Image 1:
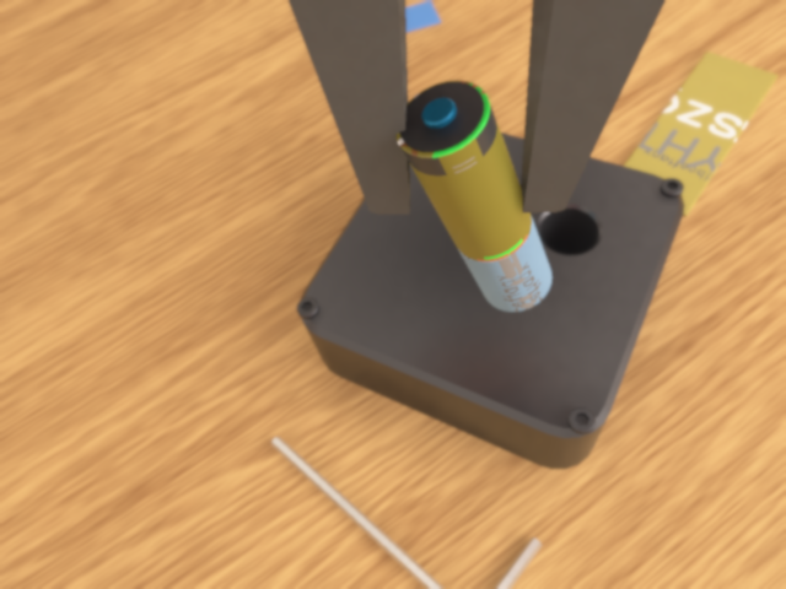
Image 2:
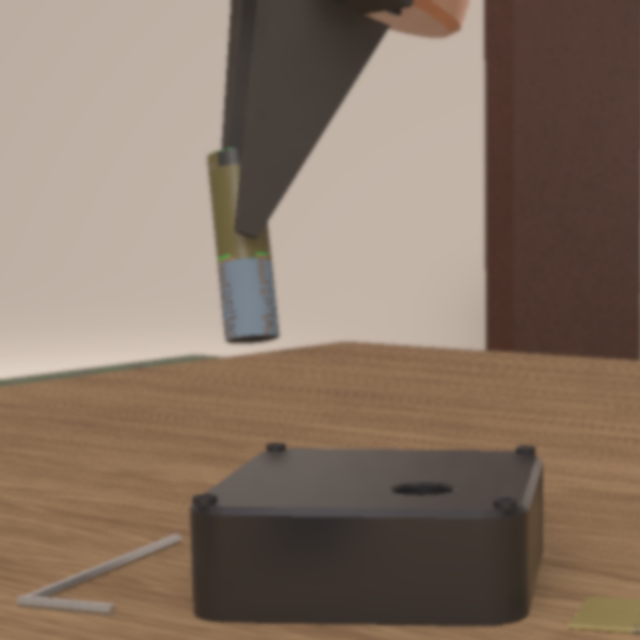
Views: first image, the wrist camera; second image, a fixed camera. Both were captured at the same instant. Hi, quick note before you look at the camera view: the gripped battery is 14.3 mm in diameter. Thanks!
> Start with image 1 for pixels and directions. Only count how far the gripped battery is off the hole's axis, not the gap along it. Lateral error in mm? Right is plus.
-10 mm
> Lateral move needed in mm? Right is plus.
10 mm
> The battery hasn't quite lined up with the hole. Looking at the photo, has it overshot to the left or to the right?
It has overshot to the left.
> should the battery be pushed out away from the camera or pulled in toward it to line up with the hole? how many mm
pushed out away from the camera, 43 mm
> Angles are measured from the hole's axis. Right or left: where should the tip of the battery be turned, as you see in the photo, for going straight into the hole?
left
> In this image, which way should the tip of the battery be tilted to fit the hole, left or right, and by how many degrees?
Left, 14 degrees
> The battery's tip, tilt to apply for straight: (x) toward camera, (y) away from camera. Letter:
x
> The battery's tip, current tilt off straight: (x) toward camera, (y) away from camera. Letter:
y
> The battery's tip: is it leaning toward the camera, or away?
away
